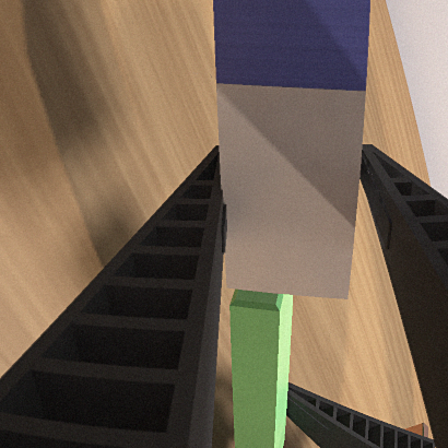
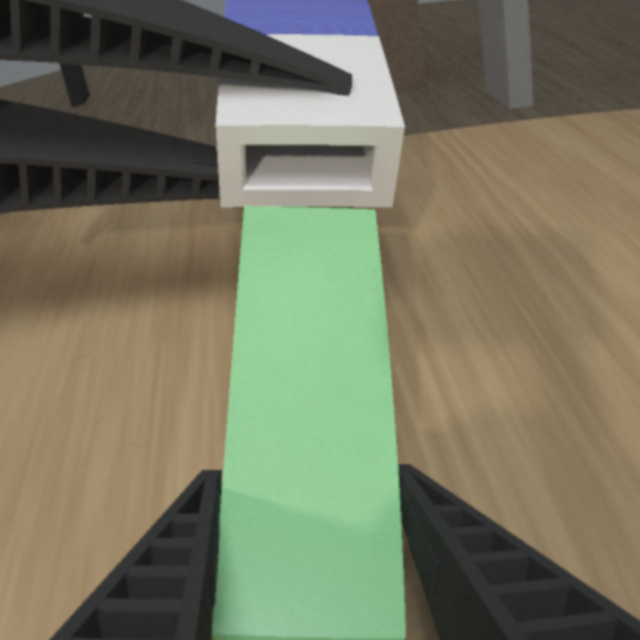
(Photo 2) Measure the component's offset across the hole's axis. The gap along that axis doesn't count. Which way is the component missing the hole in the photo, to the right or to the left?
It's missing it to the left.
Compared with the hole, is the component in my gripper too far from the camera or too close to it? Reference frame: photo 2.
It's too far from the camera.
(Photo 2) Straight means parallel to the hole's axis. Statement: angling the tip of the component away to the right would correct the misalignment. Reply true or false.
false
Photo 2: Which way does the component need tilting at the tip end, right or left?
Left
